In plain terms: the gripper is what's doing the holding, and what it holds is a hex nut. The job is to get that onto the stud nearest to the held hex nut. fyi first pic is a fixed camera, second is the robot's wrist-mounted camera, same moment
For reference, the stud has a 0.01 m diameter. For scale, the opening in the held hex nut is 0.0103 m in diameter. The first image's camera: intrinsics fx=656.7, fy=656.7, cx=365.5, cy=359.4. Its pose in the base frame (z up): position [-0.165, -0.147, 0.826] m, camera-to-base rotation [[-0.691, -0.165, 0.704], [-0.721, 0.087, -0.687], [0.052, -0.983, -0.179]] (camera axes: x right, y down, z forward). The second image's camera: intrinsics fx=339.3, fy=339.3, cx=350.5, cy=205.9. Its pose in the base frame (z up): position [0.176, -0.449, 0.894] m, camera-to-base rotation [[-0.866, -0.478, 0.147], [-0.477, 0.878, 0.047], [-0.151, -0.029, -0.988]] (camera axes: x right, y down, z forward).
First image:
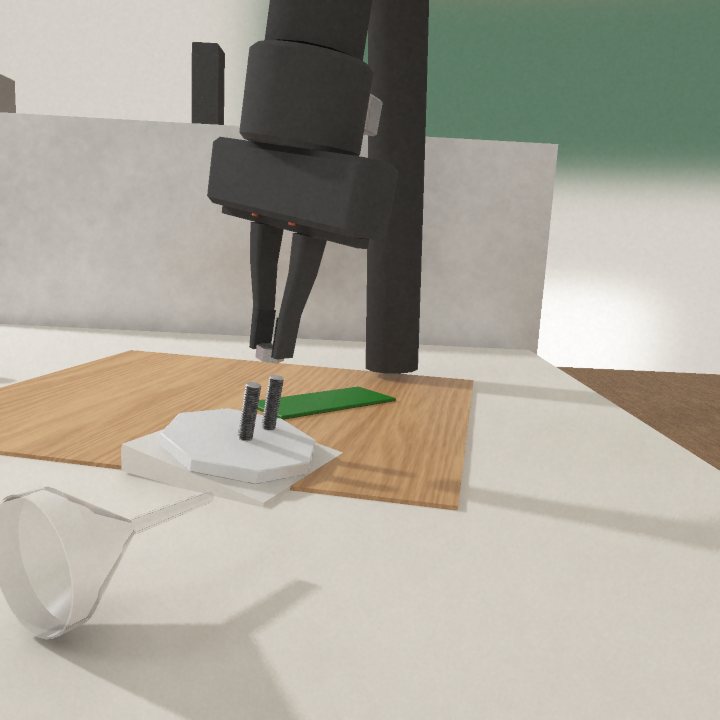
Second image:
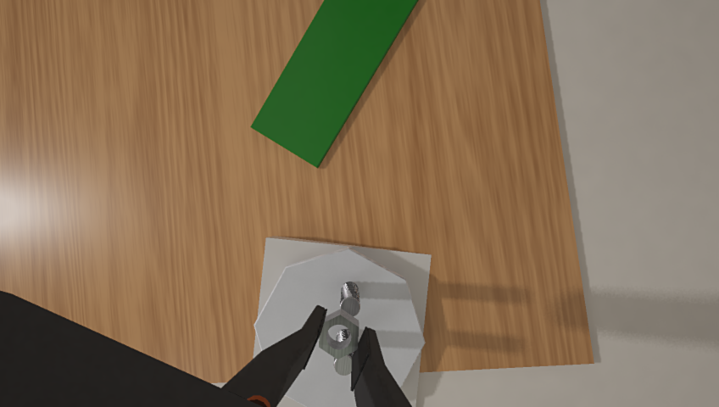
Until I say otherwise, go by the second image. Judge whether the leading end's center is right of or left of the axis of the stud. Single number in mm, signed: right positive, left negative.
-4.4
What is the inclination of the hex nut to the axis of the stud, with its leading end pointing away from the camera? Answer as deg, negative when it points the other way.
-1
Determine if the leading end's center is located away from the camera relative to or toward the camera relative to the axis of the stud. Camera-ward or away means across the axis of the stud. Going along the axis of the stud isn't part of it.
Away
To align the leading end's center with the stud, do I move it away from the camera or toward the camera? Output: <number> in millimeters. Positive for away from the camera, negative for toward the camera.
-6.3
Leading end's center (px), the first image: (269, 359)
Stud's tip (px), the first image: (276, 377)
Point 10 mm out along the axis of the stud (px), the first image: (279, 362)
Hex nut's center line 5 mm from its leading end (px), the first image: (270, 351)
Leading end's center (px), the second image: (339, 329)
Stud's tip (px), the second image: (350, 307)
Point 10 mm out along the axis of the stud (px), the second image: (350, 313)
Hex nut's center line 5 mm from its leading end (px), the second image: (339, 333)
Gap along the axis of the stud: 12.1 mm
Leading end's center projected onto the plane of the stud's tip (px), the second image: (340, 320)
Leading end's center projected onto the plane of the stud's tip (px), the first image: (266, 377)
